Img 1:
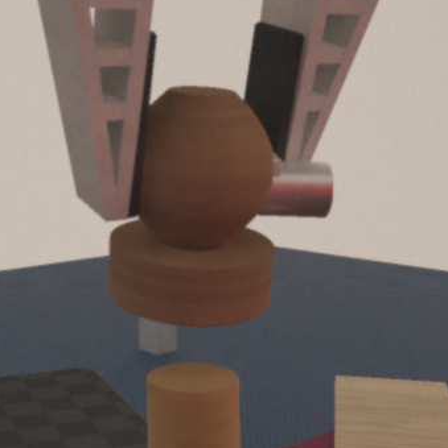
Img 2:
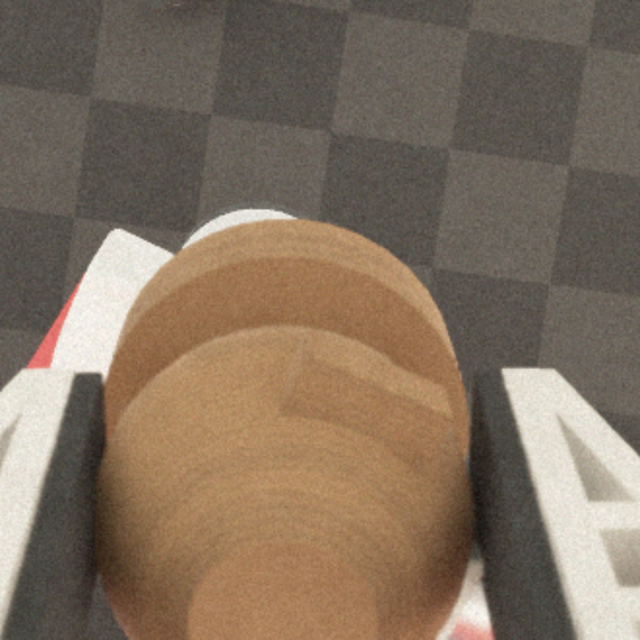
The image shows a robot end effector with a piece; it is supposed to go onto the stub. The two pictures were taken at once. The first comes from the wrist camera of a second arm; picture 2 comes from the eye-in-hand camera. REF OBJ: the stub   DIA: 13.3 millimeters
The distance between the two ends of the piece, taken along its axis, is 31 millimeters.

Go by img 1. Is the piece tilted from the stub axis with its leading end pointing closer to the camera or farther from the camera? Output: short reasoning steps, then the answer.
If it were straight, the piece would be seen about 78° from end-on
It's seen about 68° from end-on
Its rear end leans 78 - 68 = 10° closer to the camera, so its leading end points farther from the camera
Answer: Farther
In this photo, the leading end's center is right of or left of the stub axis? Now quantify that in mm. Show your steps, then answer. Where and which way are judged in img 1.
Leading end at [187, 293], stub at [192, 376]
Gap along the axis ≈ 11.3 mm
Pushed straight on, it lands at [188, 367]
Its miss has a component of 3.5 px left
Scale that way ≈ 6.82 px/mm
Offset = 3.5 / 6.82 = 0.5 mm
Answer: Left, 0.5 mm
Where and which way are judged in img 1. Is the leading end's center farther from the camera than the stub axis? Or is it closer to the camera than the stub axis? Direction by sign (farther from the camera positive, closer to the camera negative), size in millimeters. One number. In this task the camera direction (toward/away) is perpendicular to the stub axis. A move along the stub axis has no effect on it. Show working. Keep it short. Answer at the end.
Img 1: leading end at [187, 293], stub at [192, 376]
Img 2: leading end at [283, 380], stub at [257, 398]
Let g be the gap along the axis, d the offset away from img 1's camera, and s the offset to the right in img 1
s ≈ -0.5 mm
In img 1 it looks 12.1 mm out along the axis: 0.95 g + 0.31 d = 12.1
In img 2 it looks -1.3 mm out along the axis: 0.23 g - 0.82 d + 0.52 s = -1.3
Solving: g = 11.3 mm, d = 4.4 mm
Answer: 4.4
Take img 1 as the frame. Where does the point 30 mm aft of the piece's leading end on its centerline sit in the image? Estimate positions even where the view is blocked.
[202, 94]
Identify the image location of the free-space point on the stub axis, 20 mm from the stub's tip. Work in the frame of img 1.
[190, 239]
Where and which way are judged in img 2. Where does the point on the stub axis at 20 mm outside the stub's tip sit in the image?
[257, 471]
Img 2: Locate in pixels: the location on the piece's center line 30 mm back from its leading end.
[282, 621]
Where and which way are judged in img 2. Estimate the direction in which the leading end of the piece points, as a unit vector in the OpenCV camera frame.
[0.00, -0.26, 0.97]
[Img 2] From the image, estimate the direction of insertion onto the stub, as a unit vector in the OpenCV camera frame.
[-0.02, -0.07, 1.00]
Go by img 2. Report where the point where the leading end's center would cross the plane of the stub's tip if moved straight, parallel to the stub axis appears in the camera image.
[280, 348]
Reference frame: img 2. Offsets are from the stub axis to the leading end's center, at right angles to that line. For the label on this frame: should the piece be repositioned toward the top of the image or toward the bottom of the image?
Bottom
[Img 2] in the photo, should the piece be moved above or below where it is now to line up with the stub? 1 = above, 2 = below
2
